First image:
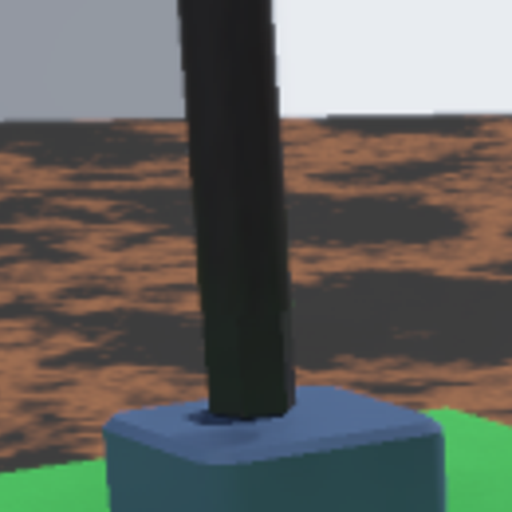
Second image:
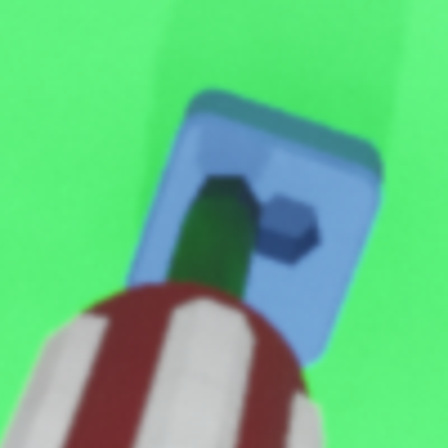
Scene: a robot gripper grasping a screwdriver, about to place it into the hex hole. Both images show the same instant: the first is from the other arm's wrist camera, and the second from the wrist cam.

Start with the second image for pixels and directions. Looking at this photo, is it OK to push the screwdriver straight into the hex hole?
Not yet. Turn the screwdriver 20.1 deg clockwise, as seen from its tail end. Move the screwdriver 7.3 mm to the right and 2.2 mm away from the viewer. Then slide it straight in.
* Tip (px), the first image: [253, 413]
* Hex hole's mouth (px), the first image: [228, 416]
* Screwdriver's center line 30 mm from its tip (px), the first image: [231, 90]
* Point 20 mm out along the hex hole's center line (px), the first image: [213, 208]
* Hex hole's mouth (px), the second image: [284, 230]
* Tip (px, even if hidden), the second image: [225, 204]
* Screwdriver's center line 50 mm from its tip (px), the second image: [183, 371]
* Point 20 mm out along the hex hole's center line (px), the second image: [274, 290]
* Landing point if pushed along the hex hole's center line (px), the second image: [227, 200]
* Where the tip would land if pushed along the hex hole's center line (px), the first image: [254, 430]

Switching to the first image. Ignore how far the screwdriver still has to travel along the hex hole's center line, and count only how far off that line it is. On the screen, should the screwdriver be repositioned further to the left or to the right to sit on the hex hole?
It should be repositioned further to the left.

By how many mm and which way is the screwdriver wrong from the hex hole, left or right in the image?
2.4 mm right
